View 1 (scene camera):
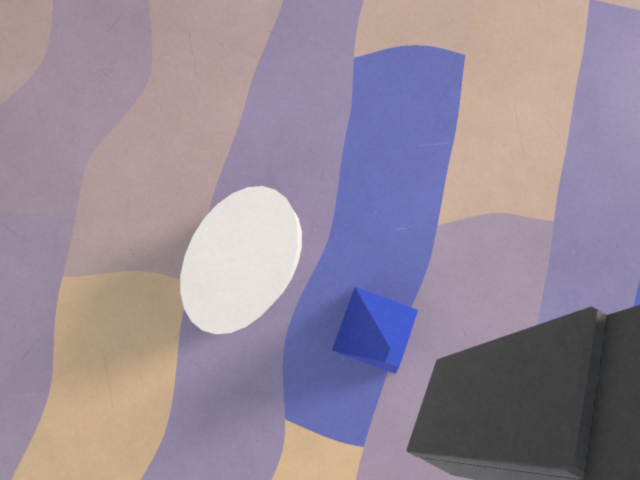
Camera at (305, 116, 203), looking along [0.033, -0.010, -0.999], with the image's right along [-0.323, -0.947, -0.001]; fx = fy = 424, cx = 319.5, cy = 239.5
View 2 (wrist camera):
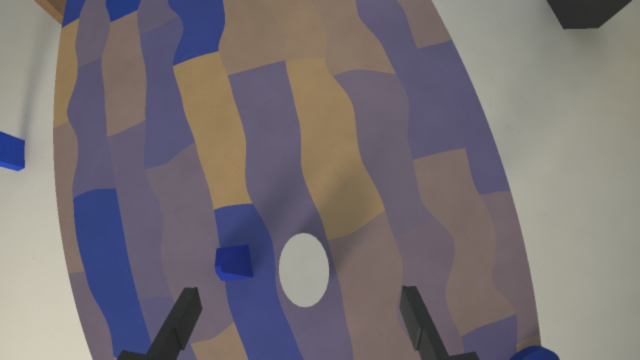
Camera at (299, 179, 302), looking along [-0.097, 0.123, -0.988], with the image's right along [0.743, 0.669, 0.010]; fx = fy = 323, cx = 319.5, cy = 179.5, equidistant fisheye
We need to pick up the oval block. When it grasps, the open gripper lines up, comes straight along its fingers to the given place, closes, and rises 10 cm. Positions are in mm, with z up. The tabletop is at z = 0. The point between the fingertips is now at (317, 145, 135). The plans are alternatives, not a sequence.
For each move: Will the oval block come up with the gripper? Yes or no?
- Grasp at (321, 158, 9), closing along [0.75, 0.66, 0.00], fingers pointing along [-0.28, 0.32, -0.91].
Yes
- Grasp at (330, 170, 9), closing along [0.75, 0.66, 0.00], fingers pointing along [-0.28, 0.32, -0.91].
Yes
